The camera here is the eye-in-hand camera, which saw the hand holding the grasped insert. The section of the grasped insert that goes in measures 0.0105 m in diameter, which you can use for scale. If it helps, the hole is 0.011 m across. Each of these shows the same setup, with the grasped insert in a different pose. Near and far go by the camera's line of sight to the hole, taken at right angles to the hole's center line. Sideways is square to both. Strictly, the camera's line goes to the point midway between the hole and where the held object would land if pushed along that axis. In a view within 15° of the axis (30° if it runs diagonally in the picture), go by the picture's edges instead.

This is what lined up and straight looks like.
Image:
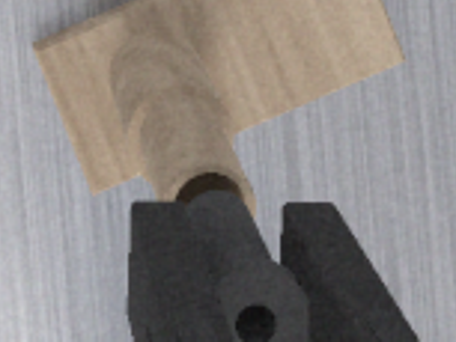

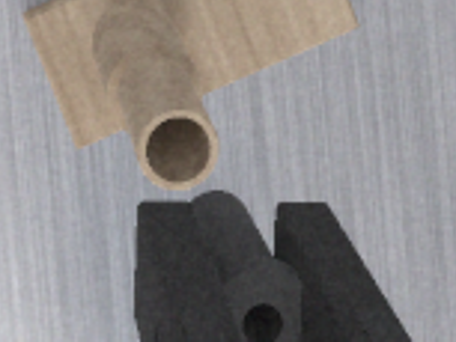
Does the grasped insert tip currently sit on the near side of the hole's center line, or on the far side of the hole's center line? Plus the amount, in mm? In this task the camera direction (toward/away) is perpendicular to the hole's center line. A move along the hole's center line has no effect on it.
1.5 mm to the near side
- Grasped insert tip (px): [214, 226]
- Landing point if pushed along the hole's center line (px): [178, 140]

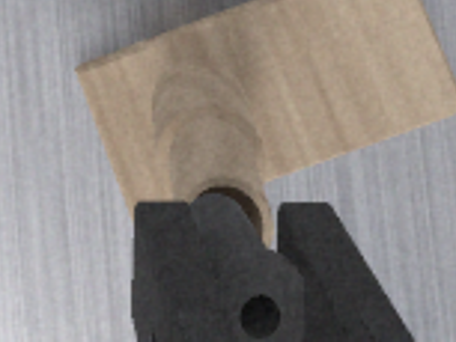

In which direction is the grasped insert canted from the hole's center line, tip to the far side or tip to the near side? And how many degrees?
3 degrees to the near side

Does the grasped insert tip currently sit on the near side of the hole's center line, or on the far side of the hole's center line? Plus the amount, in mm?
0.7 mm to the near side
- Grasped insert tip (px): [212, 231]
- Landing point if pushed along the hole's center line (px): [210, 221]

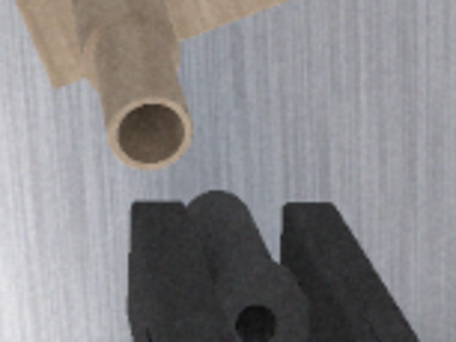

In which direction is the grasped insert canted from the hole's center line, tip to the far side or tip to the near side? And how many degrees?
10 degrees to the far side

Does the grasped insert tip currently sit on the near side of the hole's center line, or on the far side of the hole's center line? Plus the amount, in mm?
1.9 mm to the far side
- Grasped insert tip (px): [216, 226]
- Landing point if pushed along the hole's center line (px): [187, 134]
